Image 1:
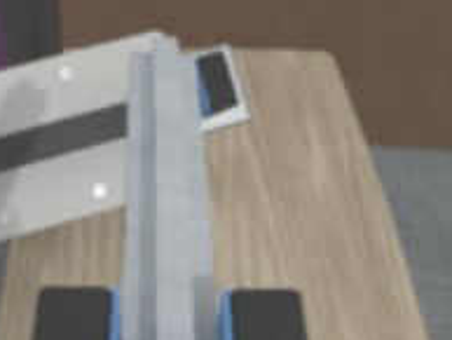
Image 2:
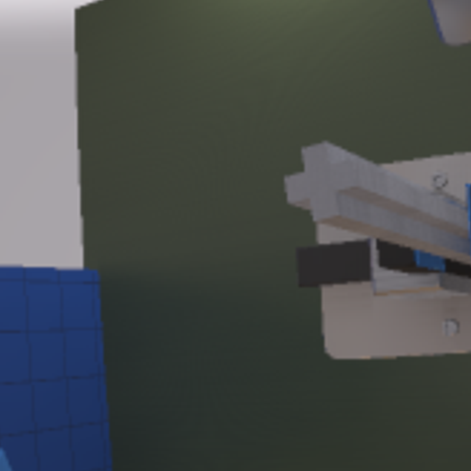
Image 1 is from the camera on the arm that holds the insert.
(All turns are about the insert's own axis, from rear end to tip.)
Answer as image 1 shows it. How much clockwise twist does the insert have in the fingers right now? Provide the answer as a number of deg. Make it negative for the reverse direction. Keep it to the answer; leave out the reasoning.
+6.0
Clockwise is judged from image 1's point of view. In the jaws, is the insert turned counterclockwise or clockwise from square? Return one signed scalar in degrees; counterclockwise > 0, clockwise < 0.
-6.0
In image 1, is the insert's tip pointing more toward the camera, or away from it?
away
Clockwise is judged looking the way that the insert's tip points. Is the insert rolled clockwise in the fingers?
yes
